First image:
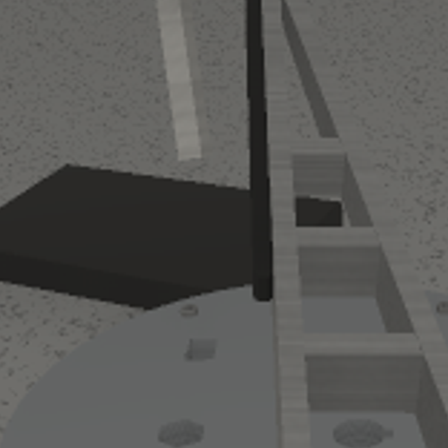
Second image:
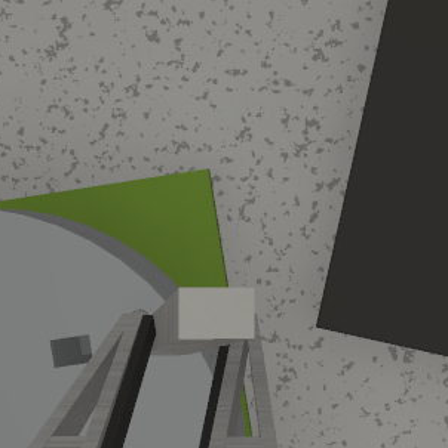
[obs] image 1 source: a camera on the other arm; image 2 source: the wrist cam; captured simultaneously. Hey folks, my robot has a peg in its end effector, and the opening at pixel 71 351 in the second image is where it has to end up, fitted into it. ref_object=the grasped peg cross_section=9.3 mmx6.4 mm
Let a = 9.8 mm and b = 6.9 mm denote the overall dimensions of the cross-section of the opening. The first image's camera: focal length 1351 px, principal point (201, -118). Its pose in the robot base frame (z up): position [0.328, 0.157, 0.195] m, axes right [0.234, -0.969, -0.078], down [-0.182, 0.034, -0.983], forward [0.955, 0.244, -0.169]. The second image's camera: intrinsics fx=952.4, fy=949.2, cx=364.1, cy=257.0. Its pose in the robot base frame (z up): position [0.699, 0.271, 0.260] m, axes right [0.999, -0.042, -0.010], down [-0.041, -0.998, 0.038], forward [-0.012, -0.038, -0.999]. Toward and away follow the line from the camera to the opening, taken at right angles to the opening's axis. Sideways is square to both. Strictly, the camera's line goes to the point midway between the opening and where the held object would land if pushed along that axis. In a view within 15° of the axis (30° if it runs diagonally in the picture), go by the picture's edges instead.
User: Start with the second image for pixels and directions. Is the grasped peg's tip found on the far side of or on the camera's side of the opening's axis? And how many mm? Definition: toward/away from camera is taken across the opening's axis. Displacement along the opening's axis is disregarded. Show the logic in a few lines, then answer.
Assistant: The second image: leading end at (164, 340), opening at (71, 351)
The first image: leading end at (195, 157), opening at (201, 348)
Let g be the gap along the axis, d the offset away from the second image's camera, and s the offset downward in the second image
s ≈ 6.8 mm
In the second image it looks -17.6 mm out along the axis: 0.33 g + 0.94 d - 0.04 s = -17.6
In the first image it looks 47.6 mm out along the axis: 0.88 g - 0.48 d + 0.06 s = 47.6
Solving: g = 36.6 mm, d = -31.3 mm
So: 31.3 mm to the camera's side

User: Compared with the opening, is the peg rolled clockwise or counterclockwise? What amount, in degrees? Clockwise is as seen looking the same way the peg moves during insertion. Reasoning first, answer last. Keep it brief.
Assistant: Across its leading end, its midline runs from (164, 355) to (164, 324)
Matched to the opening, that would run from (166, 355) to (161, 324)
So it's rolled about 9° clockwise
So: 9° clockwise

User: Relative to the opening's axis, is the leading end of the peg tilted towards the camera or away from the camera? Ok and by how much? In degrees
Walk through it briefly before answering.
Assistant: Leading end at (164, 340)
50 mm back along its center line: (189, 327)
If it were straight, that would be at (92, 380)
The difference has a component of 104.7 px towards the camera
At about 6.38 px/mm, that's 104.7 / 6.38 = 16.4 mm
Its tail end leans asin(16.4 / 50) = 19° that way, so its leading end points away from the camera
So: 19° away

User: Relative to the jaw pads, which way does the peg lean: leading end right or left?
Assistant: left
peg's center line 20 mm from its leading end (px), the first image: (184, 81)
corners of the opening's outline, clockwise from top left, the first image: (190, 338), (217, 338), (213, 359), (184, 359)
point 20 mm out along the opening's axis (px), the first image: (195, 272)
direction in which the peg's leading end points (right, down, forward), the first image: [0.15, 0.98, -0.16]
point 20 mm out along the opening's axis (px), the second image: (43, 363)
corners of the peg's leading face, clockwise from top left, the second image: (141, 324), (186, 324), (186, 355), (141, 355)
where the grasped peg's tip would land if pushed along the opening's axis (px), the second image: (197, 321)
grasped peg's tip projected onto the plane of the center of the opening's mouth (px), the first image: (206, 287)

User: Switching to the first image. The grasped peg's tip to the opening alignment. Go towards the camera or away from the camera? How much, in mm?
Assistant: 31.9 mm towards
